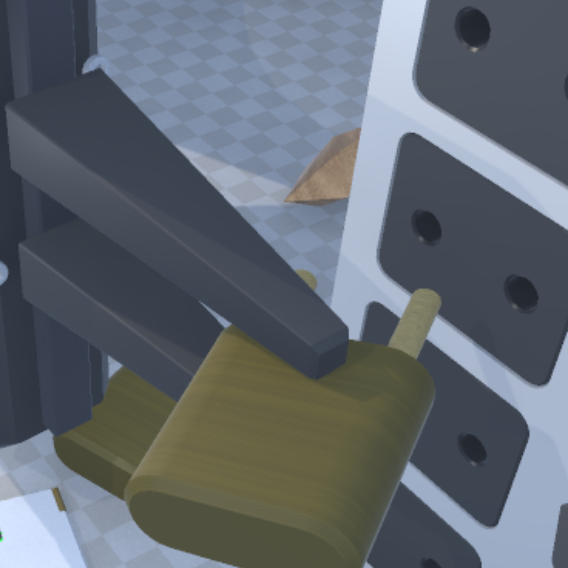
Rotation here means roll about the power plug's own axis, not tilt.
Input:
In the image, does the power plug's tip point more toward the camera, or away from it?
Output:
Away
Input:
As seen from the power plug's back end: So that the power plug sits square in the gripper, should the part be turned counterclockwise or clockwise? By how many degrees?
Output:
8.1° clockwise
